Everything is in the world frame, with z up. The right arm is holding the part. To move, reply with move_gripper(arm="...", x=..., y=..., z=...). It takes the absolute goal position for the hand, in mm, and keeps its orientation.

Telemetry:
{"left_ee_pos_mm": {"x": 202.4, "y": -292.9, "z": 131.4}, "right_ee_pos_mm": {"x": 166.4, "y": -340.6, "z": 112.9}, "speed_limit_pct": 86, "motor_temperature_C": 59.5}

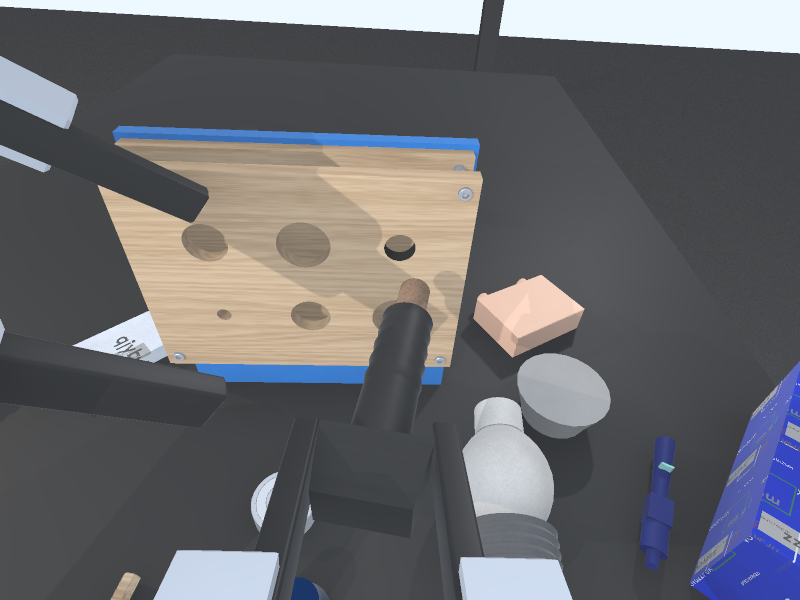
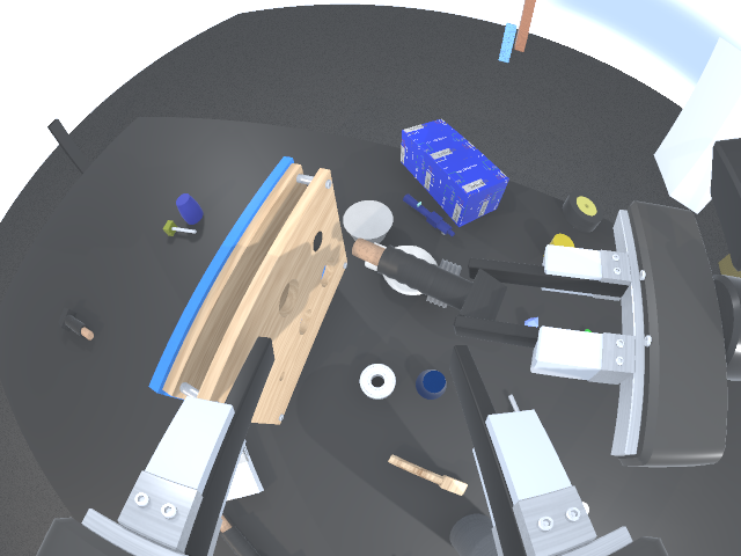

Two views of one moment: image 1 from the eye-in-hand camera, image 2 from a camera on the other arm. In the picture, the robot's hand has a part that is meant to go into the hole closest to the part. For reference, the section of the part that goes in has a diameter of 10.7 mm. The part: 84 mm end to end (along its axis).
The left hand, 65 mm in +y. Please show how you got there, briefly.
Now at {"x": 202.4, "y": -292.9, "z": 131.4}
Move by {"x": 0.0, "y": 65.0, "z": 0.0}
x: 202.4 + 0.0 = 202.4
y: -292.9 + 65.0 = -227.9
z: 131.4 + 0.0 = 131.4
So: move_gripper(arm="left", x=202.4, y=-227.9, z=131.4)
